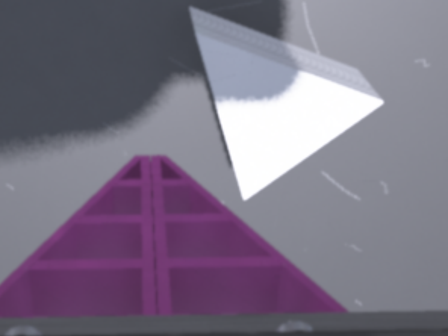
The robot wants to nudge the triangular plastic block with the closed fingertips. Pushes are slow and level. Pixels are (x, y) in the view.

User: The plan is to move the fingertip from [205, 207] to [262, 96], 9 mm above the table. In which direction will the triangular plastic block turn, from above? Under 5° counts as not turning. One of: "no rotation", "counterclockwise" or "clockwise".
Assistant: counterclockwise
